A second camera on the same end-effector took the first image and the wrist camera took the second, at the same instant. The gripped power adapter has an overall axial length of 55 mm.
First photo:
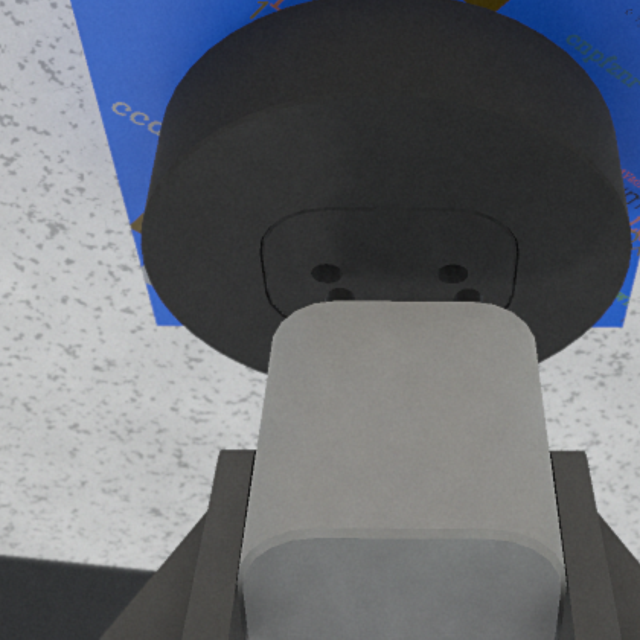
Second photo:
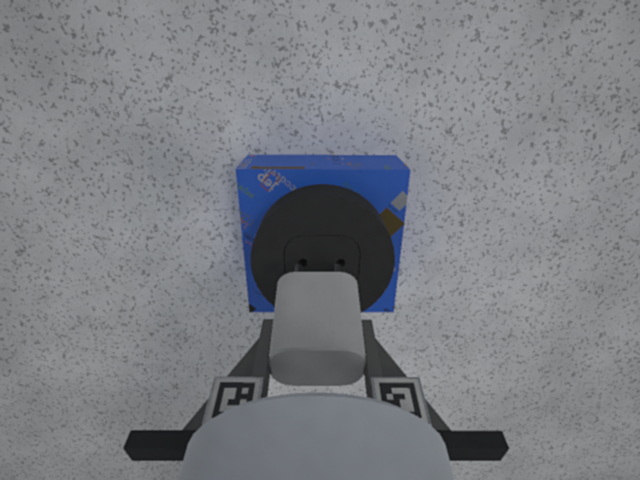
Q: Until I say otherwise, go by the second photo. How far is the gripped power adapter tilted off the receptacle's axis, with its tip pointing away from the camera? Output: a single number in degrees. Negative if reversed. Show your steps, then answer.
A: If it were straight, the gripped power adapter would be seen about 29° from end-on
It's seen about 44° from end-on
Its back end leans 44 - 29 = 15° further from the camera, so its tip points nearer to the camera
Final answer: -15
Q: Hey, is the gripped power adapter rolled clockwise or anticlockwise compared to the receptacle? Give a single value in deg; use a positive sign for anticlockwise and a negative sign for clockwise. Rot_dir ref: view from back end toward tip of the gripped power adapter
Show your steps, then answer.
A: Across its tip, its midline runs from [293, 266] to [340, 266]
Matched to the receptacle, that would run from [293, 266] to [340, 266]
So it's rolled about 0°
Final answer: 0
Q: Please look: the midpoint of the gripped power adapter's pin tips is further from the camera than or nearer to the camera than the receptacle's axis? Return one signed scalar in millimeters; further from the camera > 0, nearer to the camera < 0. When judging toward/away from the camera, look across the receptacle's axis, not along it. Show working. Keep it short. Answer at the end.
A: The second photo: tip at [317, 266], receptacle at [321, 262]
The first photo: tip at [404, 297], receptacle at [389, 273]
Let g be the gap along the axis, d the offset away from the second photo's camera, and s the offset to the right in the second photo
s ≈ -2.2 mm
In the second photo it looks 1.6 mm out along the axis: 0.48 g + 0.87 d + 0.01 s = 1.6
In the first photo it looks 3.5 mm out along the axis: 0.8 g - 0.61 d + 0.02 s = 3.5
Solving: g = 4.1 mm, d = -0.4 mm
Final answer: -0.4
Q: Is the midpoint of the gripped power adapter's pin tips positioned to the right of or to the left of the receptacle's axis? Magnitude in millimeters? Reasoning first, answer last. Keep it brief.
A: Tip at [317, 266], receptacle at [321, 262]
Gap along the axis ≈ 4.1 mm
Pushed straight in, it lands at [317, 262]
Its miss has a component of 4.4 px to the left
Scale that way ≈ 1.98 px/mm
Offset = 4.4 / 1.98 = 2.2 mm
Final answer: left, 2.2 mm
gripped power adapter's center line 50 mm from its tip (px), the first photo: [402, 575]
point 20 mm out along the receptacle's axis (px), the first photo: [388, 387]
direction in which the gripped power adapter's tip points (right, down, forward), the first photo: [0.00, -0.55, 0.83]
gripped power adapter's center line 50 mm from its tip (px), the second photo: [317, 357]
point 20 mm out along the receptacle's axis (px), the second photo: [322, 284]
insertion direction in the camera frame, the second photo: [0.00, -0.43, 0.90]
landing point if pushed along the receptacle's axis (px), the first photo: [404, 275]
